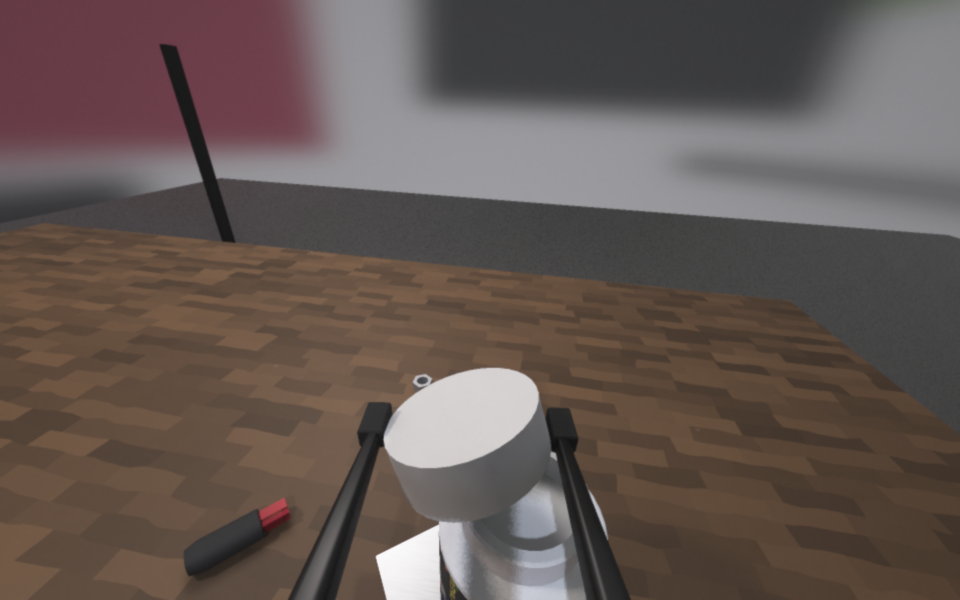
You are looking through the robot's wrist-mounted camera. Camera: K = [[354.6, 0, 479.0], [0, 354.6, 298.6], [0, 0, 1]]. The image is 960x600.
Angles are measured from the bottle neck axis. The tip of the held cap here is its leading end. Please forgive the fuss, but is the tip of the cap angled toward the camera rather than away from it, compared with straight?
Yes
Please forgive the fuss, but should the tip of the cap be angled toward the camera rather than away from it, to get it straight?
No
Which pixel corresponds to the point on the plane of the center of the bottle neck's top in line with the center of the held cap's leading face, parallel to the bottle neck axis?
(474, 485)
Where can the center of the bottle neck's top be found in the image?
(526, 492)
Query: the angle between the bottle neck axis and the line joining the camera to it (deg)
34°
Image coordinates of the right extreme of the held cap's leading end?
(551, 446)
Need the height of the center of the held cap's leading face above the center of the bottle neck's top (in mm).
17.9 mm
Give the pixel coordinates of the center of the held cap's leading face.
(476, 455)
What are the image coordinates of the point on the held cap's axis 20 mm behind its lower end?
(461, 410)
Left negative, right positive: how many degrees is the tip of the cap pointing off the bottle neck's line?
19°
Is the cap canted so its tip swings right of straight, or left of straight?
Right
